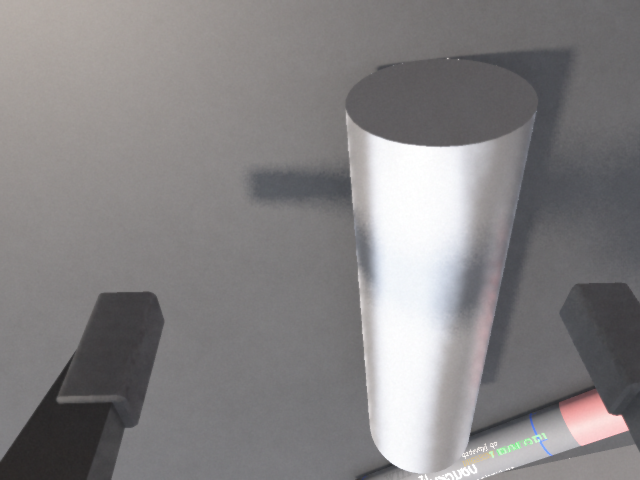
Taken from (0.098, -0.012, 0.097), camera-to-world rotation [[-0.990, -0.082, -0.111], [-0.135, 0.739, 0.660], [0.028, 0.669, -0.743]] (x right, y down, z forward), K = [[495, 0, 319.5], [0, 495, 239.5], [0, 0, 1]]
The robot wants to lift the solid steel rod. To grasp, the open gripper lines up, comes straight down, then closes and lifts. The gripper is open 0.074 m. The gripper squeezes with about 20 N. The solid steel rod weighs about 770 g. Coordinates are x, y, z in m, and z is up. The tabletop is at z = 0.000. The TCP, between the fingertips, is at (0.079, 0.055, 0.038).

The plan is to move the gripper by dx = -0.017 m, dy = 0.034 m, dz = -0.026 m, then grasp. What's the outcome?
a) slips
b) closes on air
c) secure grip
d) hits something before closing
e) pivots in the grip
c

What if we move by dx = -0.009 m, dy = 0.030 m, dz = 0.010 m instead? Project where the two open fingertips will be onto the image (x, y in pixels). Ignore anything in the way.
(205, 440) and (554, 431)

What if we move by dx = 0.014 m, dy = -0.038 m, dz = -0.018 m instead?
(76, 54) and (547, 50)

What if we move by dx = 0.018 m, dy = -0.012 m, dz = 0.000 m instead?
(42, 252) and (495, 245)

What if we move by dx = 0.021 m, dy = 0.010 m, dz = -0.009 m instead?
(66, 296) and (428, 289)

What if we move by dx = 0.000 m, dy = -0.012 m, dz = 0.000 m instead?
(155, 261) and (596, 253)

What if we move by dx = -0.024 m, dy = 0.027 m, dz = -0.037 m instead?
(285, 272) and (547, 267)

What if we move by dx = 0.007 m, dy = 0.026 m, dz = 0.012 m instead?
(122, 439) and (495, 429)
